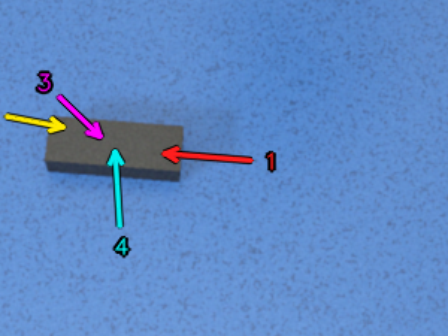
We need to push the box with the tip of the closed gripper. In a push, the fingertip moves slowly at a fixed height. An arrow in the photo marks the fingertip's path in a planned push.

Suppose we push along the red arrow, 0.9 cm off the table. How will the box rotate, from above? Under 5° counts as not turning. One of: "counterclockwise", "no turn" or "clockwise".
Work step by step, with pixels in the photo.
The push goes from [250, 160] to [164, 153].
In the photo, it goes mostly left.
The center of mass is at [115, 149].
The push's line passes through the center of mass.
Pushing left, through the center of mass, slides it with almost no turn.
Answer: no turn
